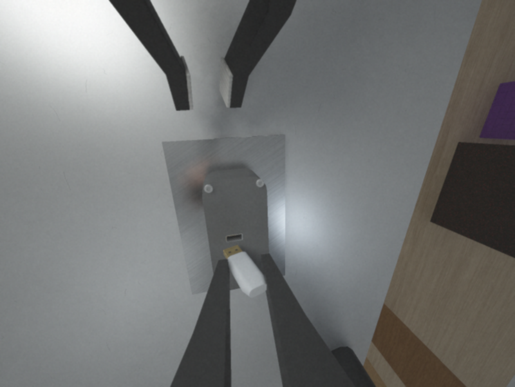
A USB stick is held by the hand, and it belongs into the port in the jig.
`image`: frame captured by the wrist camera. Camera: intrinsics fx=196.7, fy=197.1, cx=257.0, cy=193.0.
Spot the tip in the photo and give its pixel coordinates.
(230,249)
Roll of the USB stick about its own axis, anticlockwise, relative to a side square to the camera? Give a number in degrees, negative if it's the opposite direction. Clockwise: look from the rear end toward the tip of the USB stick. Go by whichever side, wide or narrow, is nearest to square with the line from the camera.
-22
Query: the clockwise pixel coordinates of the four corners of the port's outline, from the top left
(226,236), (241,234), (242,239), (226,241)
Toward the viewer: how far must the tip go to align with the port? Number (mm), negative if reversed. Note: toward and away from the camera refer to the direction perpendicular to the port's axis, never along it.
5.2
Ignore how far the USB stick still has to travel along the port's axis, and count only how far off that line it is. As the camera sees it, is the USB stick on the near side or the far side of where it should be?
the far side
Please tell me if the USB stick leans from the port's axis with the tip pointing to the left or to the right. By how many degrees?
left, 15°
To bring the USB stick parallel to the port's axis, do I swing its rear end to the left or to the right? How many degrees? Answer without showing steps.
left, 15°
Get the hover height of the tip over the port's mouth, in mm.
6.7 mm
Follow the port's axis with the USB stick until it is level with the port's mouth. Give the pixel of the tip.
(229,244)
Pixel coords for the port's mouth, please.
(234,237)
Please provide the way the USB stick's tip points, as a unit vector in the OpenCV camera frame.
[-0.47, -0.30, 0.83]
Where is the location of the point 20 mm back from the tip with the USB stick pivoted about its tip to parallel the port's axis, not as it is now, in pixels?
(233,266)
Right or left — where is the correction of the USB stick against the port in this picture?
Right
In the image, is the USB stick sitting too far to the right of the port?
No
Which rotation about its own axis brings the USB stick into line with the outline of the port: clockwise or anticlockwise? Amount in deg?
clockwise, 1°
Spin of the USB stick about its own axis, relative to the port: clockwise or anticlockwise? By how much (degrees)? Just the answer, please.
anticlockwise, 1°
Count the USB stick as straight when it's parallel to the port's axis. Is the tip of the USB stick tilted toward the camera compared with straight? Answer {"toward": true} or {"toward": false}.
{"toward": true}
